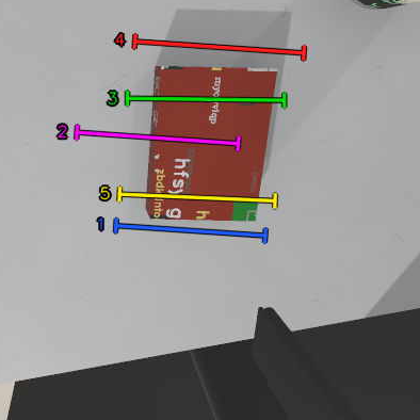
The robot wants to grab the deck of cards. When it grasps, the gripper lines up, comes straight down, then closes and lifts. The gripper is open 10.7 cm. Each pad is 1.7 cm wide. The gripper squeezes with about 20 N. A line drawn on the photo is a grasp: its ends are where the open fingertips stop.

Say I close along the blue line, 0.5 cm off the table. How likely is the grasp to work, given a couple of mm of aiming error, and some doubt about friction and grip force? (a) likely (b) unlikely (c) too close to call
b
